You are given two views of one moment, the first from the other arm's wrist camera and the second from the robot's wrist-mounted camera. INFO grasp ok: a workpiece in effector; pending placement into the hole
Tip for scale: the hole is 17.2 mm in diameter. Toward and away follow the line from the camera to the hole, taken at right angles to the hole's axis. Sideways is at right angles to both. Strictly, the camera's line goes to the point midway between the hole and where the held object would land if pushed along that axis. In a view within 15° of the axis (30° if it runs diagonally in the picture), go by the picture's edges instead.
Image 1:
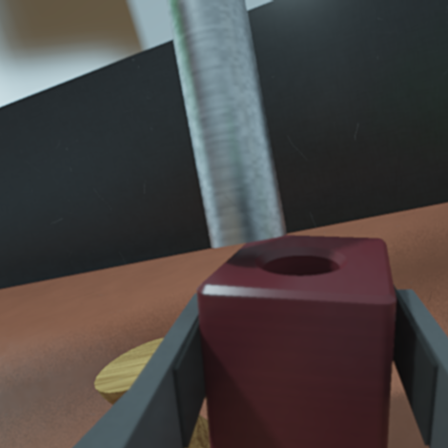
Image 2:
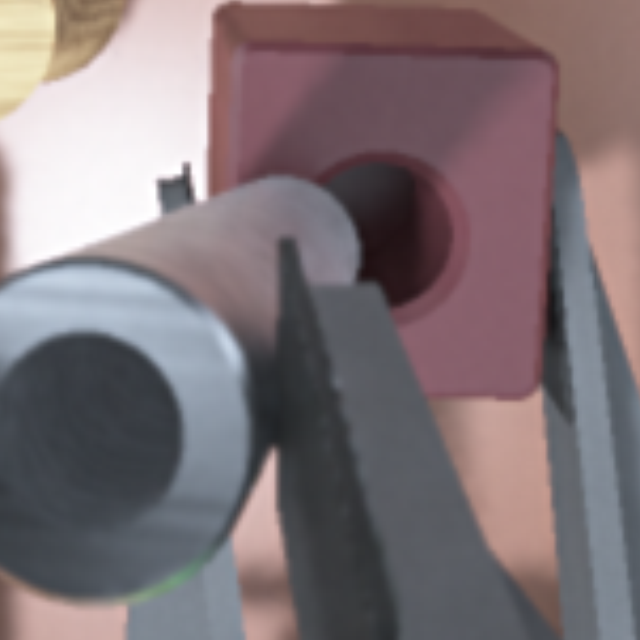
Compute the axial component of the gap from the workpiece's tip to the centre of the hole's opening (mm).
4.2
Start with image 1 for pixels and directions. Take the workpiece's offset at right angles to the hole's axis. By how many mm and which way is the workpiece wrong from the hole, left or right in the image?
11.4 mm left
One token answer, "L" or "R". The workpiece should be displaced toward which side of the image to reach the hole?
R
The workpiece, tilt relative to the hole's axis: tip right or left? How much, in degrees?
8 degrees right
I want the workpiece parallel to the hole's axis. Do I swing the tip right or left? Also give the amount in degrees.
8 degrees left
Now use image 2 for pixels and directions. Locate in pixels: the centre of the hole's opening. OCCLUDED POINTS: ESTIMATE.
(380, 240)
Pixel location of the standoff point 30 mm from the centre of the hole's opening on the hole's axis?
(430, 322)
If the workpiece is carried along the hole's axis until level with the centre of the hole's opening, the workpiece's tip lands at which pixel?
(277, 243)
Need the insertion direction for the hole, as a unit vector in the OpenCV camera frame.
[0.00, -0.11, 0.99]
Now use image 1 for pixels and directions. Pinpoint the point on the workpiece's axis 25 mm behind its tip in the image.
(229, 129)
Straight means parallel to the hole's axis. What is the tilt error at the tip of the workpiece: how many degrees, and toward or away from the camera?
13° toward the camera
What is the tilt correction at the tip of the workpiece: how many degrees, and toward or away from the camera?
13° away from the camera
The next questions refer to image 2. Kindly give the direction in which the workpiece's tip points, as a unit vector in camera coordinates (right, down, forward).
[0.19, 0.08, 0.98]
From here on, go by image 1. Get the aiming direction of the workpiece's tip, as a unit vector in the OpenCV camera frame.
[0.17, 0.98, 0.04]
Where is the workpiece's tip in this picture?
(249, 240)
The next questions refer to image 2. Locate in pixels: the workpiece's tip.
(281, 253)
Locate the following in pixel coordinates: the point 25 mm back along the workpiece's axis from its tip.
(259, 273)
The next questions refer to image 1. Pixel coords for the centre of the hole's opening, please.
(301, 259)
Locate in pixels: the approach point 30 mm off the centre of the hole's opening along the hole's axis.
(299, 119)
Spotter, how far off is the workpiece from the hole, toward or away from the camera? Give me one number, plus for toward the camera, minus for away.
-2.1 mm
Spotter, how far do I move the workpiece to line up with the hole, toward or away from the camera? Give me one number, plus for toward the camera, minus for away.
+2.1 mm
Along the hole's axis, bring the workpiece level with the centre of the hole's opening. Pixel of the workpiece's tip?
(250, 258)
